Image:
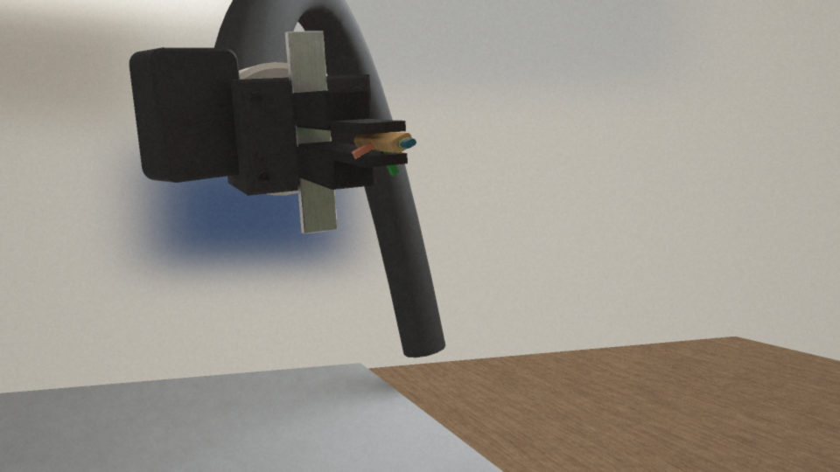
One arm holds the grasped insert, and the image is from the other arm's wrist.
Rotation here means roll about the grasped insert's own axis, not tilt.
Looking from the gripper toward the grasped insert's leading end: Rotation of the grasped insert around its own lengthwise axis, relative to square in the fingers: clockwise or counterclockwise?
Clockwise

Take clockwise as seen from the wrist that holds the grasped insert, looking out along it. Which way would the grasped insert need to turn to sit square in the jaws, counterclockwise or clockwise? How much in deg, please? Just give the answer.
22.5° counterclockwise

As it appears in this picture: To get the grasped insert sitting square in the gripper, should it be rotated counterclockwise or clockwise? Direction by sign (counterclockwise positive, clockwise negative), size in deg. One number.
-22.5
